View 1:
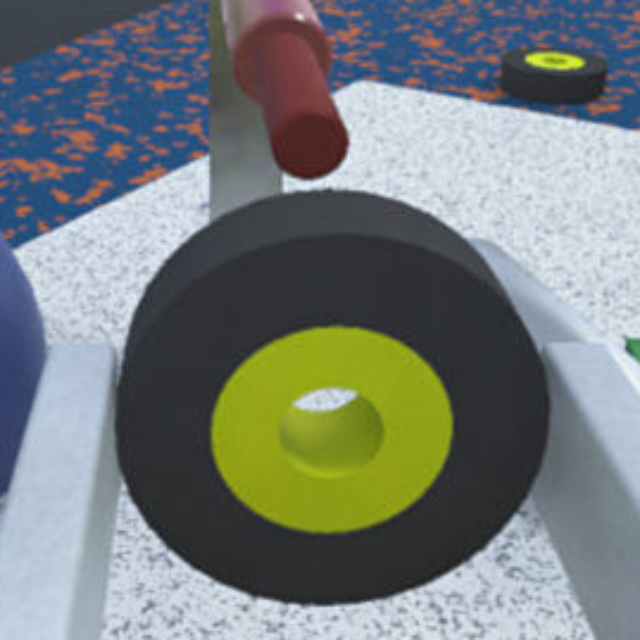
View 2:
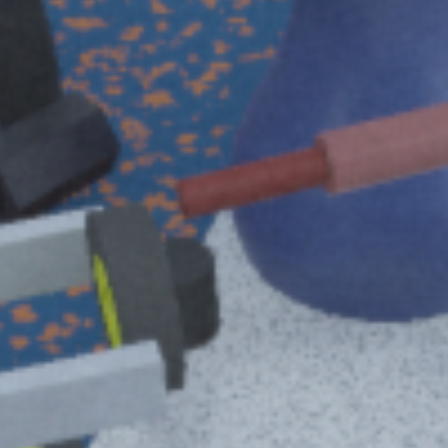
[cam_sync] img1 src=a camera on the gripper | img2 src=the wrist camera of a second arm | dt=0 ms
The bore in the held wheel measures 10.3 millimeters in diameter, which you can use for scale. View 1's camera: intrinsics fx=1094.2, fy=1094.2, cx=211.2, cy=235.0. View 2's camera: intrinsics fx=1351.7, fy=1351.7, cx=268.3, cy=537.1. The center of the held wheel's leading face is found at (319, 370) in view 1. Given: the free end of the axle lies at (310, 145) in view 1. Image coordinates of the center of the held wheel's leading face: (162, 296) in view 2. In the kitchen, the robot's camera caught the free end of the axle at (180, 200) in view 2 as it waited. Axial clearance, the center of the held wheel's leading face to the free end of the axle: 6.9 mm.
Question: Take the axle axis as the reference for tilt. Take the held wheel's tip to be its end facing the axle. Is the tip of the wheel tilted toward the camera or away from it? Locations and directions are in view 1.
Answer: away
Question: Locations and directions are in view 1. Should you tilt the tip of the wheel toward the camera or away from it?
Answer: toward
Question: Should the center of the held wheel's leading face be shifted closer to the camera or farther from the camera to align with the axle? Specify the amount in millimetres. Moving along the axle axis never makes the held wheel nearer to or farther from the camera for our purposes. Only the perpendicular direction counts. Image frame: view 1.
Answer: Closer, 22.7 mm
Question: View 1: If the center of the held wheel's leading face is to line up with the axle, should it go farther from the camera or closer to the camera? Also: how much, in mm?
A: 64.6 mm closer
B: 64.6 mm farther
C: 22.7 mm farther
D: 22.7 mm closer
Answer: D
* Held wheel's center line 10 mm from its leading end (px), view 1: (329, 420)
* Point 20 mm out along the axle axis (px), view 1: (336, 222)
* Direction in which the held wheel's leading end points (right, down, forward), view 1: [0.00, -0.39, 0.92]
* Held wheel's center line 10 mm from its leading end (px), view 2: (119, 305)
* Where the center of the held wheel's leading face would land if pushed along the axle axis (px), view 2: (191, 289)
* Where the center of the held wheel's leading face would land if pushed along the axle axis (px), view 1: (312, 338)
